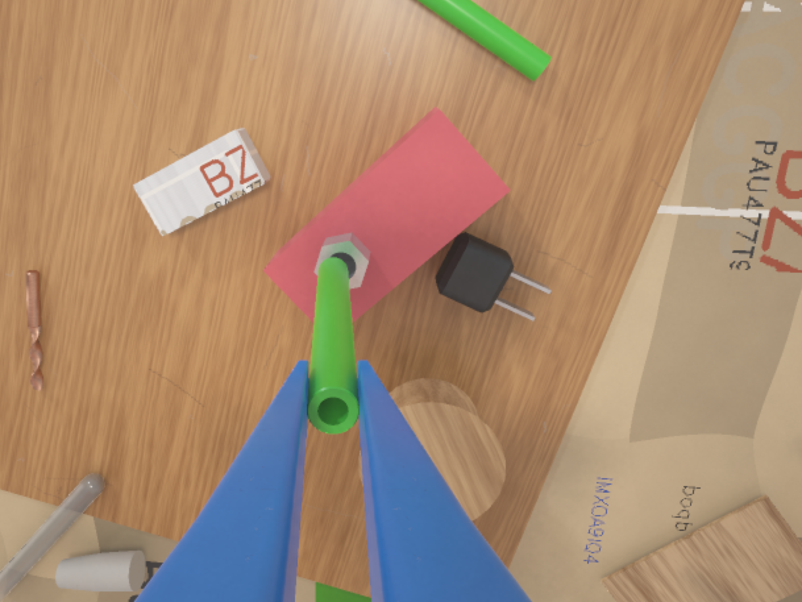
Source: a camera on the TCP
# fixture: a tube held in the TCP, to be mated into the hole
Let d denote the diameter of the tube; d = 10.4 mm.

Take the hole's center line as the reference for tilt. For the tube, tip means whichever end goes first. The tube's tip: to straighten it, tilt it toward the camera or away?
Toward, by 2°.

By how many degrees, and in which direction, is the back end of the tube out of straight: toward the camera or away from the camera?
2°, toward the camera

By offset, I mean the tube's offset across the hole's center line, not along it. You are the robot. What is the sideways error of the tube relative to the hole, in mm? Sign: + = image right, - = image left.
-2.1 mm

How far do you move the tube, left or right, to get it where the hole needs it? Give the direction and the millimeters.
2.1 mm right

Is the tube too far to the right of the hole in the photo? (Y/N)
N

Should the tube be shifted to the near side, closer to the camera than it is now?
Yes

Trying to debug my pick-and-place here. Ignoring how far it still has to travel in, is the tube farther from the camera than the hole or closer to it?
Farther

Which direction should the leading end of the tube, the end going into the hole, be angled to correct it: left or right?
right
